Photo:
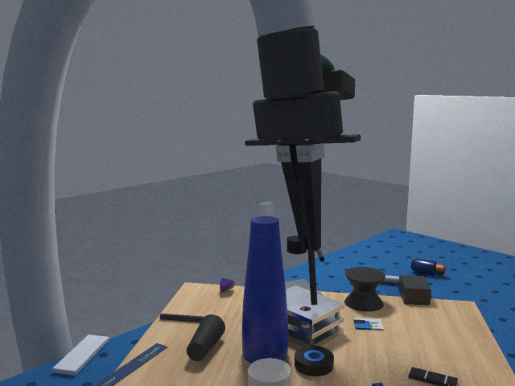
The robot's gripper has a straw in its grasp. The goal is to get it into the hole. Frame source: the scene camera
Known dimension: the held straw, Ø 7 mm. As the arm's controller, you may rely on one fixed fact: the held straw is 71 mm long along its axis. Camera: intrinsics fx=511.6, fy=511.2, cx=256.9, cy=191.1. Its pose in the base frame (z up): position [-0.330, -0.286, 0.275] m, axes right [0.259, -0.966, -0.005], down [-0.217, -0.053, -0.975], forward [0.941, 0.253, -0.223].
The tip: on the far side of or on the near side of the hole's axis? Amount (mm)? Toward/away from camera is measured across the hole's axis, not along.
Can't tell exactly from this view: probably between 15.0 mm to the near side and 4.0 mm to the near side. I'd look again from closer, or from another side.
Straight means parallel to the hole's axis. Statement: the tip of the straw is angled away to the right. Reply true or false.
true
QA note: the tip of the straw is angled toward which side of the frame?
Right
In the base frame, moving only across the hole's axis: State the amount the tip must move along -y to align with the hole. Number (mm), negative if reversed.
-10.2
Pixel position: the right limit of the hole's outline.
(310, 309)
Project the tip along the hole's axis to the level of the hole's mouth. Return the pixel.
(314, 311)
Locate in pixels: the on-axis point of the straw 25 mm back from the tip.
(312, 281)
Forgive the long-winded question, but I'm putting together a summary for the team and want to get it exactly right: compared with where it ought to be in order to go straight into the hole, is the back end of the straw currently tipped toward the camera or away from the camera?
Away
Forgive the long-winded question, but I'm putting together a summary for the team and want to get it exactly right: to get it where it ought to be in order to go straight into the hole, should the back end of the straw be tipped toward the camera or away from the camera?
Toward
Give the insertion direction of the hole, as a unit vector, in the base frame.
[0.00, 0.00, -1.00]
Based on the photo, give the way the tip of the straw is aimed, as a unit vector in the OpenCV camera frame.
[0.06, 1.00, 0.02]
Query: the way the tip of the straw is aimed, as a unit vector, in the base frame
[-0.18, -0.11, -0.98]
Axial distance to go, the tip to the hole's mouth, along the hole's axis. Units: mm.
8.8 mm
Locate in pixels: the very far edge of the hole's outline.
(305, 306)
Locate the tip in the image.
(314, 304)
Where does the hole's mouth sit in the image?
(305, 308)
